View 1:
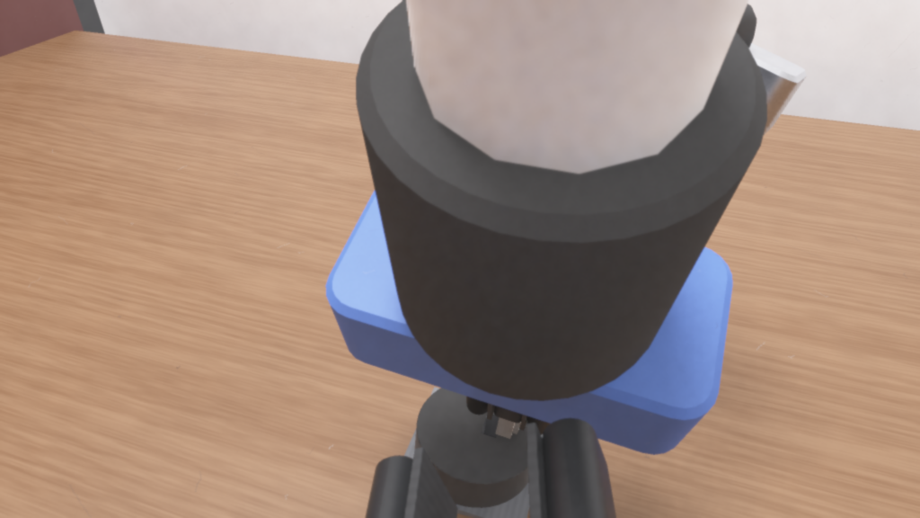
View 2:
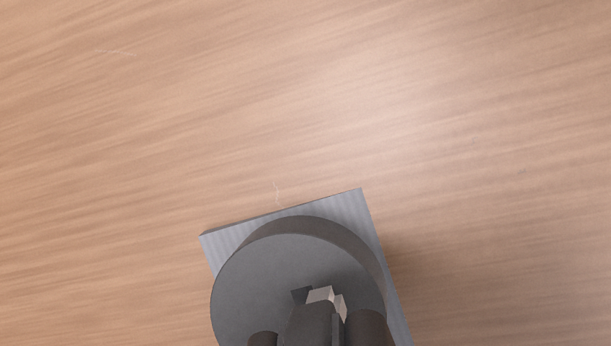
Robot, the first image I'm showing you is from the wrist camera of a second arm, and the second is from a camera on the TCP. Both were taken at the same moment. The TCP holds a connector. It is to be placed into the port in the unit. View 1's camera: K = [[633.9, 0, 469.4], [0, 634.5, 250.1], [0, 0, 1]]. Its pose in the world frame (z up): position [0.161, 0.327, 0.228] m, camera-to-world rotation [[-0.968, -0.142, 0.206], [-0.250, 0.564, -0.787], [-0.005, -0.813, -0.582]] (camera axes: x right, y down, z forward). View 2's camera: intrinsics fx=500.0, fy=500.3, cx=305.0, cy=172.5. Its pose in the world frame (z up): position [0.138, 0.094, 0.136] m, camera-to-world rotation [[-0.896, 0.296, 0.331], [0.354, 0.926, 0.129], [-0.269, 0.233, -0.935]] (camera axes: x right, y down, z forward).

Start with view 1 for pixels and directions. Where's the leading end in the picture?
(506, 426)
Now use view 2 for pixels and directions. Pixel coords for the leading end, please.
(326, 305)
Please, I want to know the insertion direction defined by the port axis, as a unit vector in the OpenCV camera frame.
[0.17, -0.20, 0.96]
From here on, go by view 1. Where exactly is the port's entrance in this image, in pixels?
(491, 425)
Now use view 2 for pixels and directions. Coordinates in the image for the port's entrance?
(307, 305)
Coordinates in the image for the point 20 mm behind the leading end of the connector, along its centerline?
(318, 342)
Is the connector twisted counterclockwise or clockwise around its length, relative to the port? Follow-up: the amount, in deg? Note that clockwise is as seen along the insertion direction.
Clockwise, 2 degrees
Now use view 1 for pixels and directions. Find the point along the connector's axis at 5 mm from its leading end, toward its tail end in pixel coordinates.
(508, 418)
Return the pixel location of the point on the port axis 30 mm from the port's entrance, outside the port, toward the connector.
(500, 379)
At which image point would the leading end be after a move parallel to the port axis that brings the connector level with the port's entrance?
(505, 429)
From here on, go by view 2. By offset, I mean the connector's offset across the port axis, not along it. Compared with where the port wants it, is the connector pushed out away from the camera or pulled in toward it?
Pulled in
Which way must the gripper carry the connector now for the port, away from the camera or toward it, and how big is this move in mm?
Away from the camera, 3.4 mm.
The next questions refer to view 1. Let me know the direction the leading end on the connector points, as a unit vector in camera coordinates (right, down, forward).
[-0.12, 0.78, 0.62]
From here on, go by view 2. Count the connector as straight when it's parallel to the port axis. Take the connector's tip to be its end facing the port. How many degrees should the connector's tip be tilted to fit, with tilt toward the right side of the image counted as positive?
2°
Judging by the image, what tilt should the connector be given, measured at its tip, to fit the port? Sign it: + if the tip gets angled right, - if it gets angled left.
2°
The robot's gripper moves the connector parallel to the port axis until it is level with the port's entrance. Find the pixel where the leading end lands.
(327, 301)
